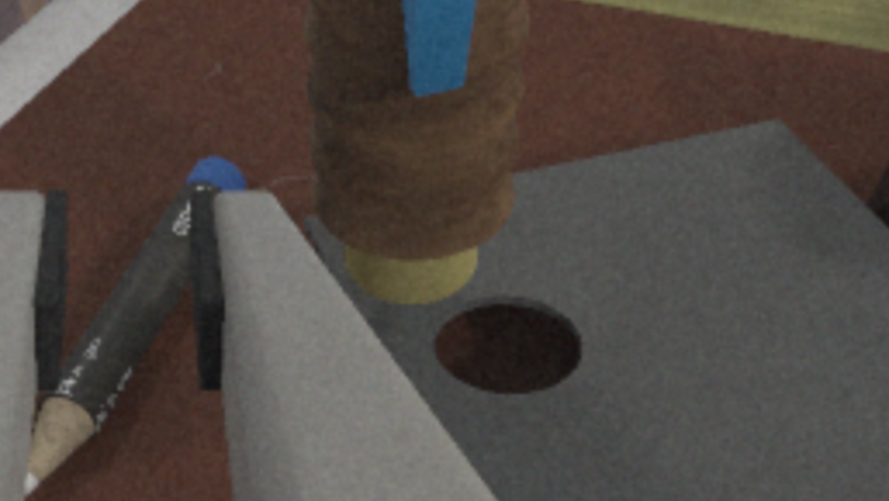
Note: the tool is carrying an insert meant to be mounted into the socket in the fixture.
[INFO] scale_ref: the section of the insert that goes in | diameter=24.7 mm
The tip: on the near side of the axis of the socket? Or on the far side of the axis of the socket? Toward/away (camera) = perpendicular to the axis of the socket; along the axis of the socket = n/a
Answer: Far side
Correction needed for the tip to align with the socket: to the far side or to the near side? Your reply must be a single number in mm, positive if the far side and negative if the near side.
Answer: -10
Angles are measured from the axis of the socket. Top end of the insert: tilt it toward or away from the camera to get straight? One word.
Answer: away
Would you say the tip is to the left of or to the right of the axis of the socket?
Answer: Left
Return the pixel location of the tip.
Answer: (410, 260)
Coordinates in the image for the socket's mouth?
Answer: (507, 343)
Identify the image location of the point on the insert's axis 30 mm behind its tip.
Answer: (412, 138)
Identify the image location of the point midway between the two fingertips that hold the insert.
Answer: (401, 22)
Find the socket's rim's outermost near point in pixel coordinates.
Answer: (507, 394)
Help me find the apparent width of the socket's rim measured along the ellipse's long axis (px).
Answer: 150 px
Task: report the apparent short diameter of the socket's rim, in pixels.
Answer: 97 px
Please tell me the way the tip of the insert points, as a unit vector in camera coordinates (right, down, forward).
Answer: [0.12, 0.72, 0.69]
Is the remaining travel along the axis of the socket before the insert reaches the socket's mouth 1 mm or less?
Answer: No
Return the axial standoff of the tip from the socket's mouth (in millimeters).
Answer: 11 mm
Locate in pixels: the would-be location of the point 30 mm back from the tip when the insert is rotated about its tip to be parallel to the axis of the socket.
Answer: (410, 130)
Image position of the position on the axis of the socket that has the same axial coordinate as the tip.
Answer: (509, 298)
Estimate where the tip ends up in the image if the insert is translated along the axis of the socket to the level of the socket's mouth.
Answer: (410, 304)
